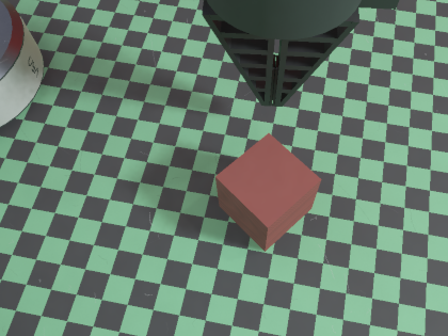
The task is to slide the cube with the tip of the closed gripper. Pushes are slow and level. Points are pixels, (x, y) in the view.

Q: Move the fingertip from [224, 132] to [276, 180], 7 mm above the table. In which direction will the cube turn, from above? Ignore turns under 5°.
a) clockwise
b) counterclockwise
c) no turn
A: a
